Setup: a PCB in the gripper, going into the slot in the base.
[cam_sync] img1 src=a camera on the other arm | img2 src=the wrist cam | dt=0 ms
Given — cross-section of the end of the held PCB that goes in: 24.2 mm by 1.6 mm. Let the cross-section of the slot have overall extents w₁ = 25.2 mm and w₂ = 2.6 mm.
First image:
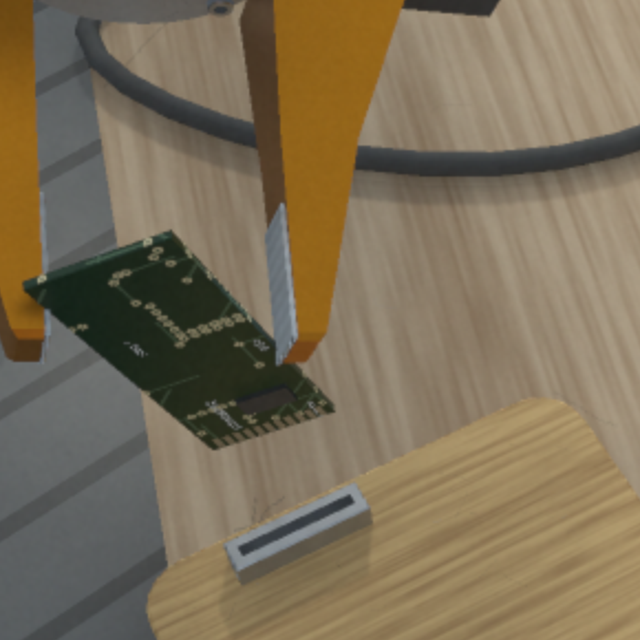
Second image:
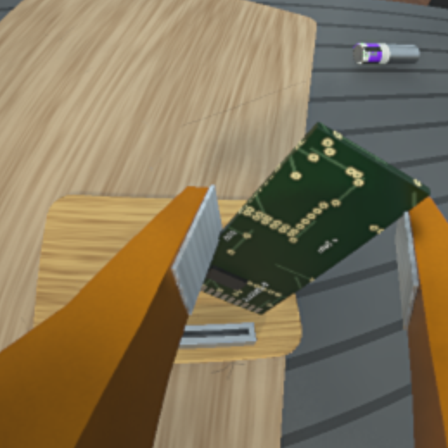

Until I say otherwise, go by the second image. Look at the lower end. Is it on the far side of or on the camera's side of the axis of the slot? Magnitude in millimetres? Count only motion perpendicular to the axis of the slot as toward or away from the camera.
Far side, 0.2 mm
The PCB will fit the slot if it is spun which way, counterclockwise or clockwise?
counterclockwise
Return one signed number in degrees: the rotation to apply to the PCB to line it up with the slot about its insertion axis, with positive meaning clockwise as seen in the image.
-19
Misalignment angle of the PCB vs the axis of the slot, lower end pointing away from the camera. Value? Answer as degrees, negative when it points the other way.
-6
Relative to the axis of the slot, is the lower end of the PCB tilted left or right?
Left
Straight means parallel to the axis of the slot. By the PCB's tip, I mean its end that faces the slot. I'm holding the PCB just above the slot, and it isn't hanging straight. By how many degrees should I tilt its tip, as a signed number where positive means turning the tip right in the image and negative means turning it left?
17°
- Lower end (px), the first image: [273, 428]
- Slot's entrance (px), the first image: [296, 524]
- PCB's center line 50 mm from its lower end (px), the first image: [140, 301]
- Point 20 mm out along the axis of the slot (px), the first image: [284, 474]
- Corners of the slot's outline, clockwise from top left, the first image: [237, 546], [350, 493], [355, 503], [242, 556]
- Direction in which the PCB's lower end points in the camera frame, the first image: [0.29, 0.39, 0.88]
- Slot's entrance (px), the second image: [213, 333]
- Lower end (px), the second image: [221, 297]
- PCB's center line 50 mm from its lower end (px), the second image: [331, 202]
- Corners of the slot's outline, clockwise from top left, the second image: [176, 331], [248, 328], [249, 334], [177, 338]
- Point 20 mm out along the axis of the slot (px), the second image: [217, 316]
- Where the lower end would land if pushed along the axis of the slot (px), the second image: [213, 333]
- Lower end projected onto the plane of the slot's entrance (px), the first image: [296, 525]
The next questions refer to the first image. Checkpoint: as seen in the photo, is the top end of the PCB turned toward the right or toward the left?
left
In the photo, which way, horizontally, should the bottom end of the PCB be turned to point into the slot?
Left
